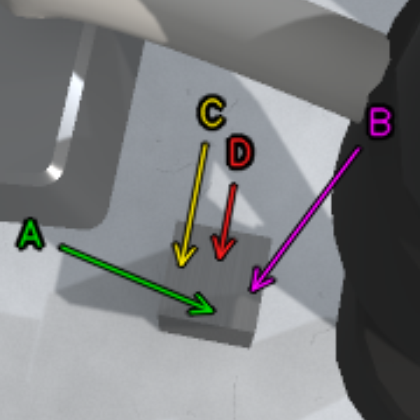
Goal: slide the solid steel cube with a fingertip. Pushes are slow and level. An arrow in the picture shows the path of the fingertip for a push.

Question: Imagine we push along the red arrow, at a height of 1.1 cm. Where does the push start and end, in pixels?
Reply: From (233, 185) to (220, 257)

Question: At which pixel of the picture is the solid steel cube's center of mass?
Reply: (214, 286)

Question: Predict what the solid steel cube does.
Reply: It slides along with almost no turn.
